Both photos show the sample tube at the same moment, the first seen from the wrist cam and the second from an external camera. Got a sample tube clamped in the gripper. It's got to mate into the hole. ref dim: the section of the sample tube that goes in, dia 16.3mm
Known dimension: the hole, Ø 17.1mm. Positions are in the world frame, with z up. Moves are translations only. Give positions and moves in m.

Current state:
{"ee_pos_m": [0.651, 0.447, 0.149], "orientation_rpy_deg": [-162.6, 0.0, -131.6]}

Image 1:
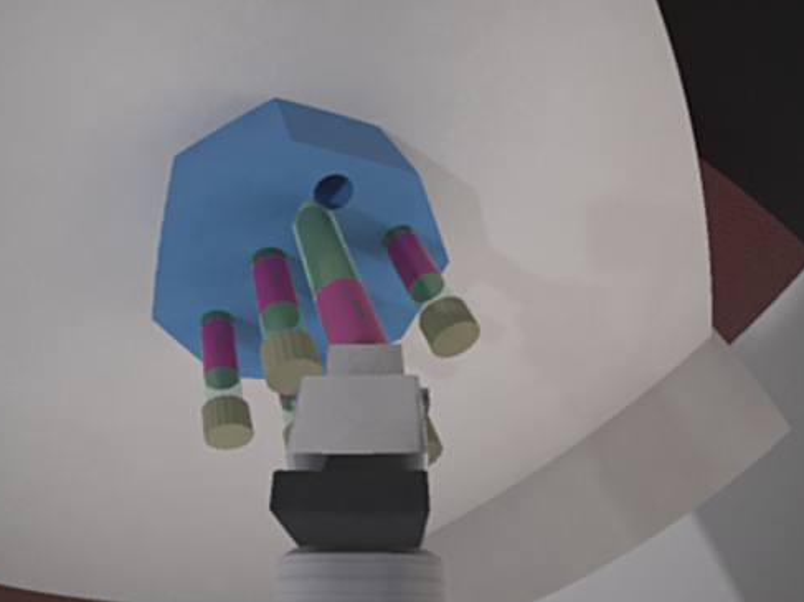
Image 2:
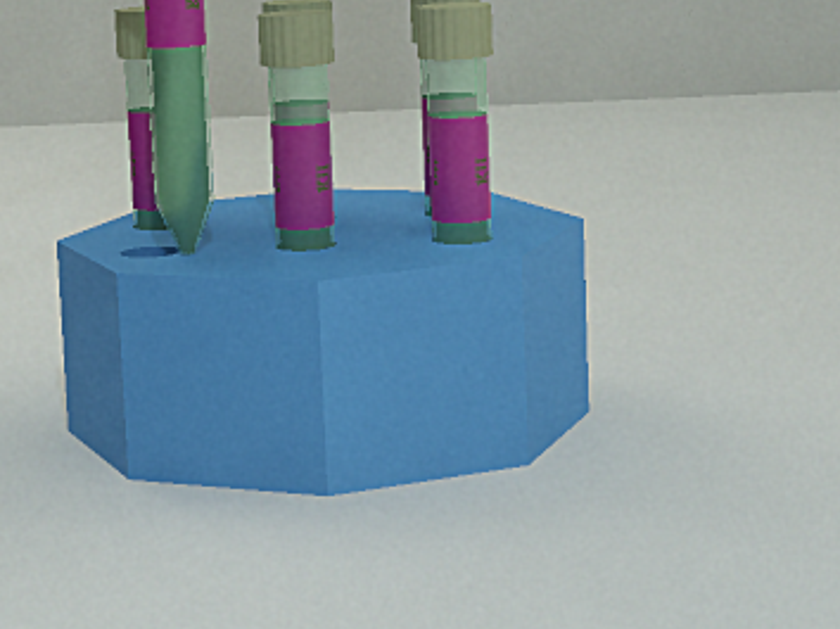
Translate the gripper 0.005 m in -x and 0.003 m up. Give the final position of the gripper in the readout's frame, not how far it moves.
[0.646, 0.447, 0.152]
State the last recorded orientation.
[-162.6, 0.0, -131.6]
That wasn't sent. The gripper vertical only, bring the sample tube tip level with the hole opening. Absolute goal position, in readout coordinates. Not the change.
[0.651, 0.447, 0.149]
